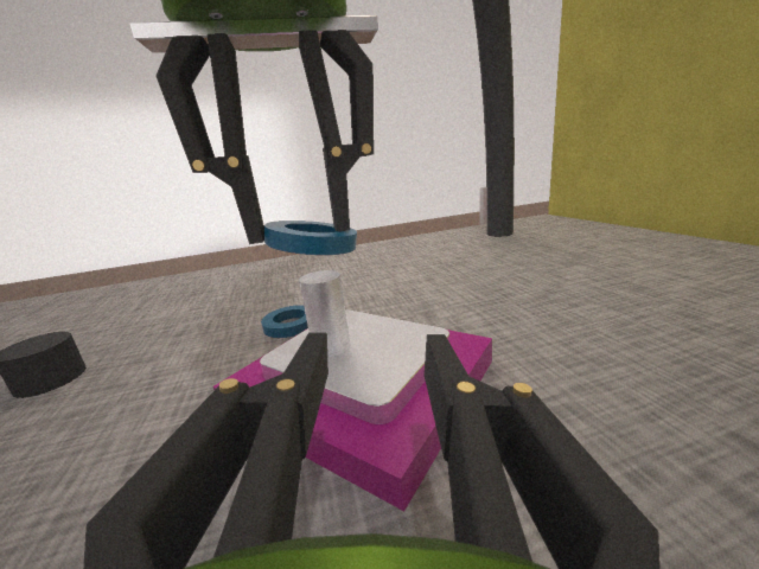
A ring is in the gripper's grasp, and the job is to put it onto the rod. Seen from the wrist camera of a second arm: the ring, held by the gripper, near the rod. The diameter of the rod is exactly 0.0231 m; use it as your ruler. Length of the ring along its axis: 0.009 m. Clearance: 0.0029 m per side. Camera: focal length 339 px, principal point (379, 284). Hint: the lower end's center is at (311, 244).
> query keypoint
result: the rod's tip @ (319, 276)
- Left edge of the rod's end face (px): (299, 280)
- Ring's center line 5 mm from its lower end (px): (311, 235)
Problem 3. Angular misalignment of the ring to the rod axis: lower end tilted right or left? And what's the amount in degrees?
Left, 12 degrees
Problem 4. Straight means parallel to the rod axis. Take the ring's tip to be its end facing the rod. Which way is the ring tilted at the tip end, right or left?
Left
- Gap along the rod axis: 18.6 mm
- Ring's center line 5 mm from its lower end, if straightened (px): (309, 235)
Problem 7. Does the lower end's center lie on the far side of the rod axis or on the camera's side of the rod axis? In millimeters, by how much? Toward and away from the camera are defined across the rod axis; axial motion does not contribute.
Can't tell exactly from this view: probably between 4.0 mm to the camera's side and 6.0 mm to the far side. I'd look again from closer, or from another side.
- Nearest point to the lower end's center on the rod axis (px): (314, 244)
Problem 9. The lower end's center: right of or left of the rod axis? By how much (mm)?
Left, 1.6 mm
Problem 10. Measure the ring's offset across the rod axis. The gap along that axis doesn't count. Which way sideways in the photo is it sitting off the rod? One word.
left
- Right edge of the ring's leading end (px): (355, 247)
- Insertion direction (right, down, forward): [0.10, 0.94, 0.34]
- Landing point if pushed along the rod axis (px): (316, 276)
